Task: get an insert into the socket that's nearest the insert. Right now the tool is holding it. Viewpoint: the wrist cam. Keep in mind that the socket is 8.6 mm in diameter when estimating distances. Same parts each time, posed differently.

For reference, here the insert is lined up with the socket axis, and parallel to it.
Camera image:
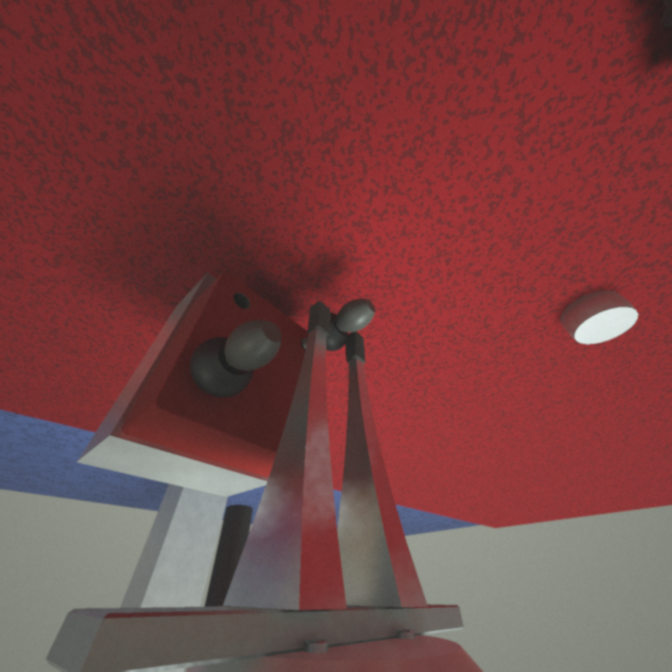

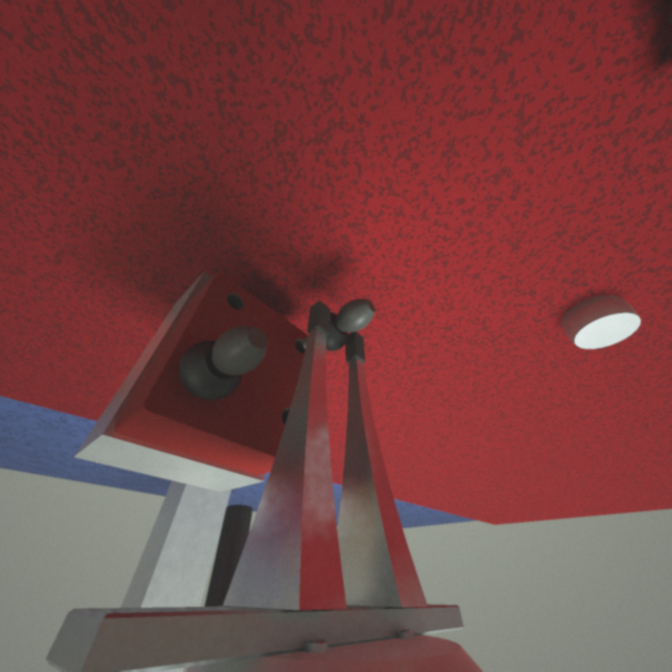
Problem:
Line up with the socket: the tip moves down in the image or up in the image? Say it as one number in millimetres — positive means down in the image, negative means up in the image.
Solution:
-1.4
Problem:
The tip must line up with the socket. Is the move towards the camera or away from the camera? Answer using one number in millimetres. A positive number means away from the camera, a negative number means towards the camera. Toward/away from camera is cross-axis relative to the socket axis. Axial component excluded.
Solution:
-0.8
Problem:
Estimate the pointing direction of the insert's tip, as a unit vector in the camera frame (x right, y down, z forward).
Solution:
[-0.75, 0.45, 0.49]
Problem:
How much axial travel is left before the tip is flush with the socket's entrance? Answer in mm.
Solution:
3.5 mm

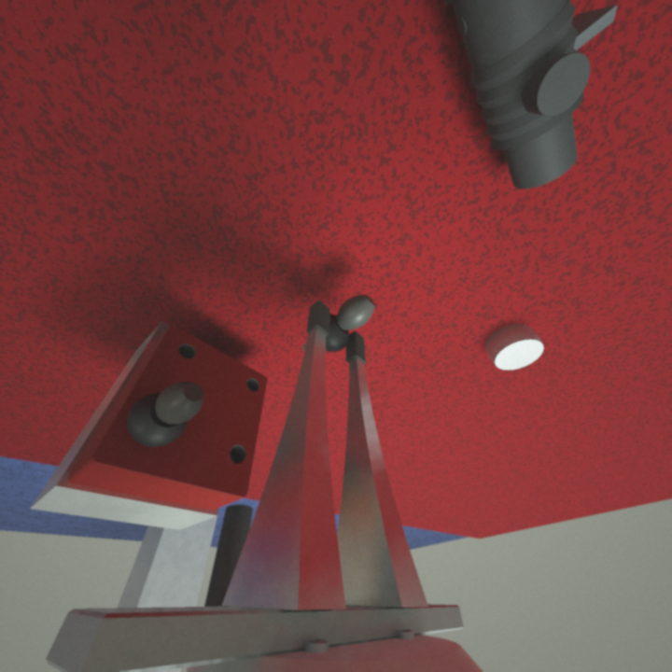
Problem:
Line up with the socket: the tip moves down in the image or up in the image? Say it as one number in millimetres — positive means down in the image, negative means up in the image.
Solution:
-1.5
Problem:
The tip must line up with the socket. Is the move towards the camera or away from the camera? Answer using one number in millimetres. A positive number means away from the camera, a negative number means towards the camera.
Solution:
-0.2
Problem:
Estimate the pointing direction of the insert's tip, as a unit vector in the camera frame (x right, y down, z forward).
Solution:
[-0.74, 0.58, 0.34]
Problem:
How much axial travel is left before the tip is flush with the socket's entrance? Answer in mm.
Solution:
48.9 mm

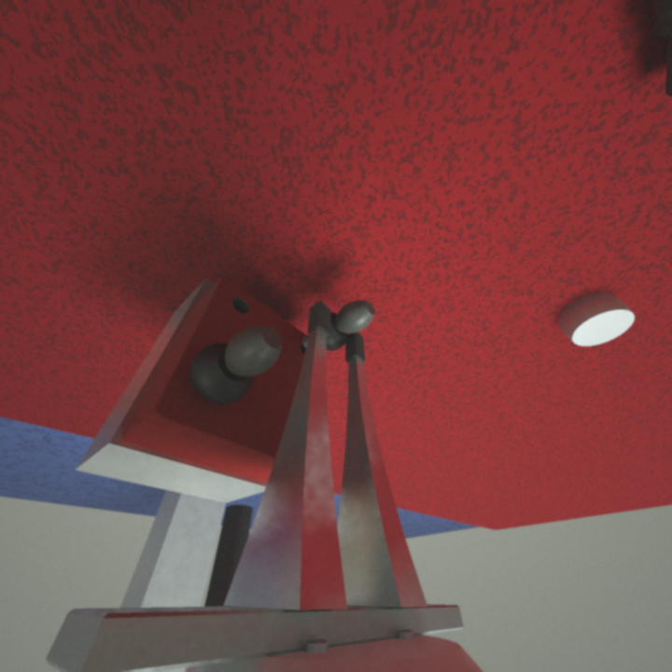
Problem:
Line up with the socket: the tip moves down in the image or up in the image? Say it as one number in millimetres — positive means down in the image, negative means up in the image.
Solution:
3.1
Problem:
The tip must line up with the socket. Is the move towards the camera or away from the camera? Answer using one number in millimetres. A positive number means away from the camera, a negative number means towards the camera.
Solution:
-2.5
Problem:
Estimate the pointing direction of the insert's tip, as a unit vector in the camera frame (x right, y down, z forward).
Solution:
[-0.74, 0.39, 0.55]
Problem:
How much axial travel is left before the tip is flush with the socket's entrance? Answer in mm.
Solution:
1.8 mm

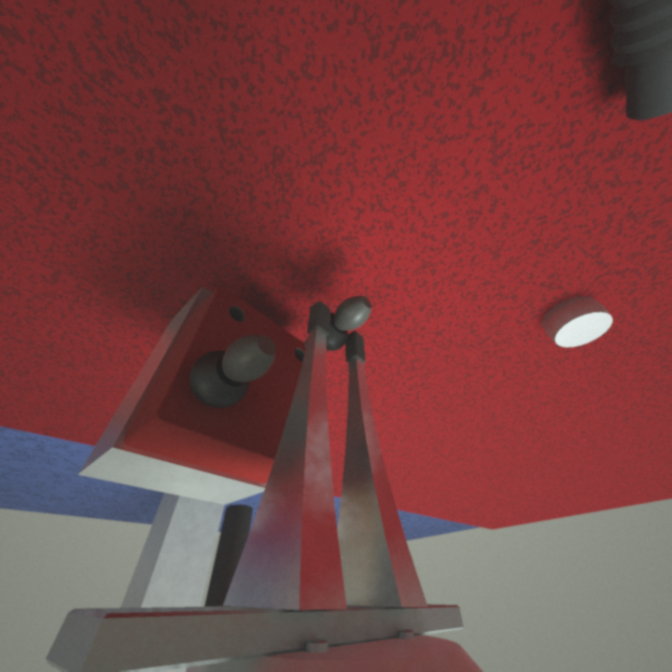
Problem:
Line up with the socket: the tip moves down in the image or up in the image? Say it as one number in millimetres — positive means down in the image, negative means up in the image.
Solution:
1.4
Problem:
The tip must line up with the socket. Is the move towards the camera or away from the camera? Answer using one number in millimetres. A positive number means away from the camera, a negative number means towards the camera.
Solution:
0.7
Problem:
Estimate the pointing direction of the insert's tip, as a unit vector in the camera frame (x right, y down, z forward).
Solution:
[-0.67, 0.50, 0.55]
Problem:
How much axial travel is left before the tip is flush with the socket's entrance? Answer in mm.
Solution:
9.5 mm

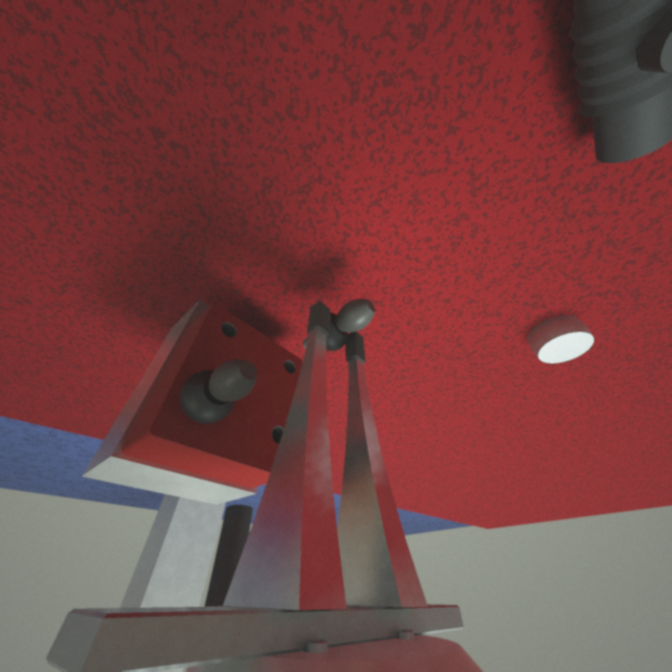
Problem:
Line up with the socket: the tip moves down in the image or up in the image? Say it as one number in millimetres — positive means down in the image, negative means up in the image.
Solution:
5.8
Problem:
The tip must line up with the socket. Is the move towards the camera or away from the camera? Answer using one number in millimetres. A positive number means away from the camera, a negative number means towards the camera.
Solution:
4.6
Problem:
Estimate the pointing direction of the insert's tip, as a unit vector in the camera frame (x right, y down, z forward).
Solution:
[-0.75, 0.45, 0.49]
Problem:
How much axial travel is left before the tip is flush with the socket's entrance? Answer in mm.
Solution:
23.6 mm

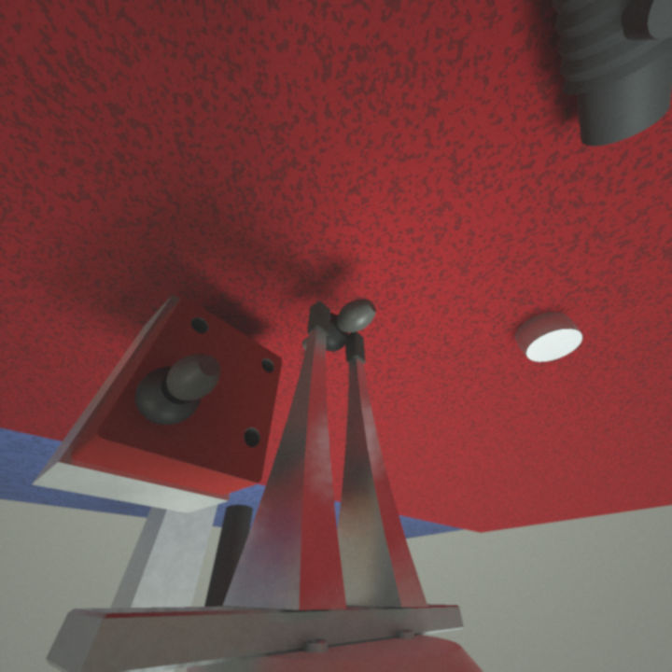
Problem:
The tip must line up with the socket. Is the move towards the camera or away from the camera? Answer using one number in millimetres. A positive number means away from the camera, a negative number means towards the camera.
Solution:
-6.1
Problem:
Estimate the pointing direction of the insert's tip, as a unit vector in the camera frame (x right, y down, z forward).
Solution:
[-0.77, 0.46, 0.45]
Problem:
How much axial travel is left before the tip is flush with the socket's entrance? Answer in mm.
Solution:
27.4 mm
